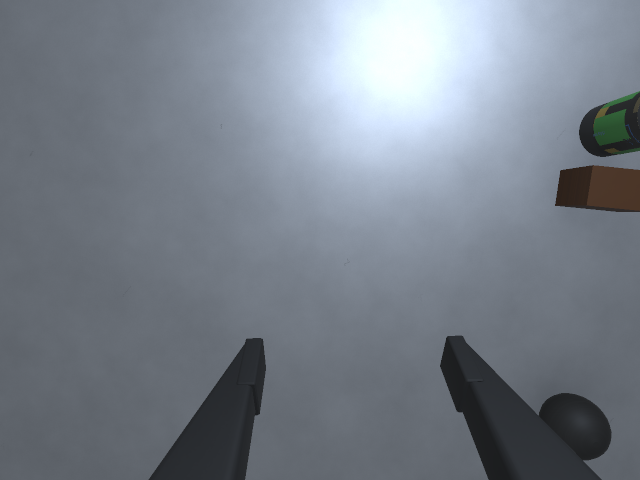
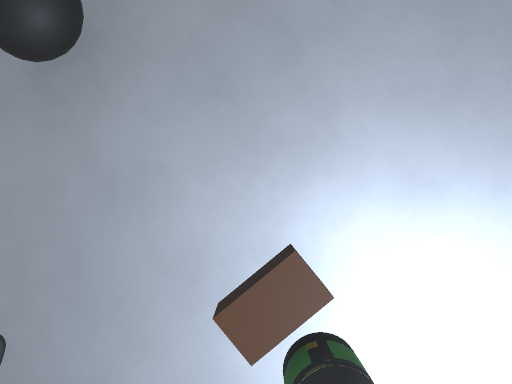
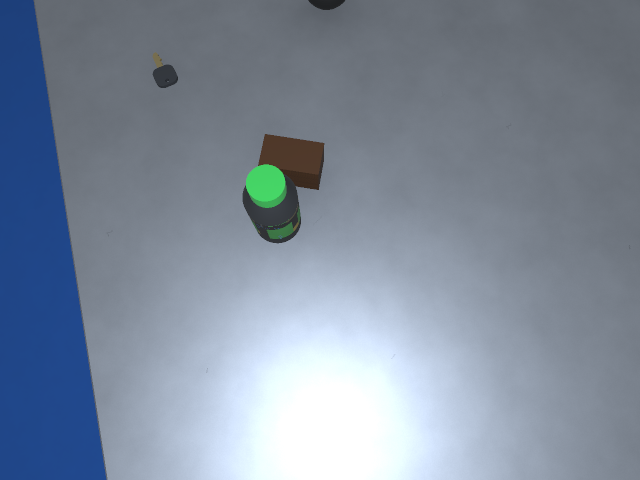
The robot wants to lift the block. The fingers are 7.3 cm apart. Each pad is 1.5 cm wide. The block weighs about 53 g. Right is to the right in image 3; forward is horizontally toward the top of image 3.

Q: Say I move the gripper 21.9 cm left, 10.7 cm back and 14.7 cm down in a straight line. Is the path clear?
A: No
